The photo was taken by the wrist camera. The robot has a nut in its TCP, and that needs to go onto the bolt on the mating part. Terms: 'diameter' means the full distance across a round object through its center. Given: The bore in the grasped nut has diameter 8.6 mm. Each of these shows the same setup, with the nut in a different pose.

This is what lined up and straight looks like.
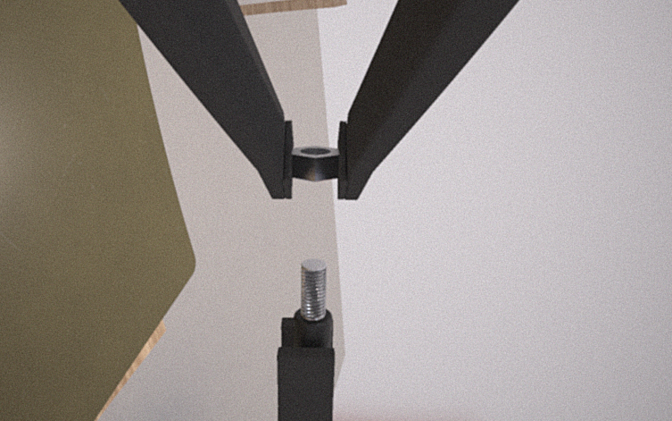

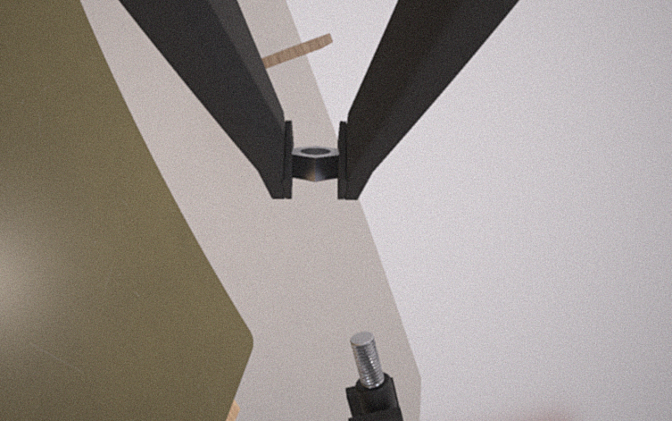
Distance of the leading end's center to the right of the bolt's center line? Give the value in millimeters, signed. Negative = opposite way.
-1
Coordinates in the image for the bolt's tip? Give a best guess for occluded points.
[361, 337]
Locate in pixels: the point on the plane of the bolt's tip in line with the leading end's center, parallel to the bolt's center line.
[358, 340]
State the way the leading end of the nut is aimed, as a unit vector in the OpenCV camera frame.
[-0.01, 0.97, 0.24]
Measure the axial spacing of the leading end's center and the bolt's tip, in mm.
55

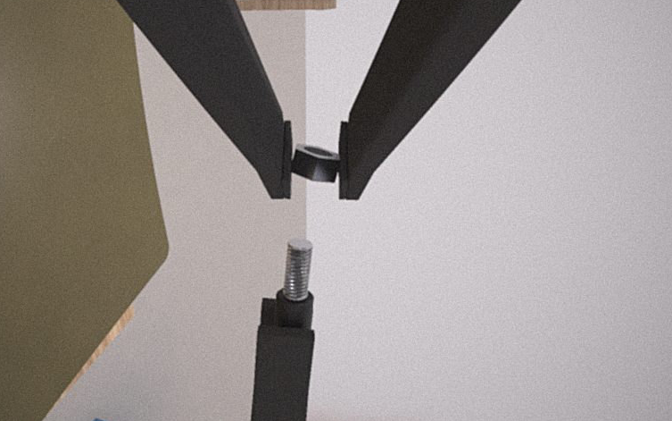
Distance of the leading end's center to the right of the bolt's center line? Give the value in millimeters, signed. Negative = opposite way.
1
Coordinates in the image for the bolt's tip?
[300, 243]
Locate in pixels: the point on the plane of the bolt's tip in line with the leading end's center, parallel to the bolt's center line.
[304, 248]
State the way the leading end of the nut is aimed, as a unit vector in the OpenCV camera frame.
[-0.25, 0.94, 0.21]
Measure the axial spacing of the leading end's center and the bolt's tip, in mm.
23
